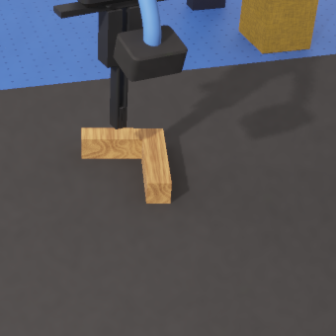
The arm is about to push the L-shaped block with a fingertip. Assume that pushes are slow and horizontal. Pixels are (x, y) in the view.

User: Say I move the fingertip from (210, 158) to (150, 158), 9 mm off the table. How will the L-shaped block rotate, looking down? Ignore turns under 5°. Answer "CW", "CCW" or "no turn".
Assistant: no turn
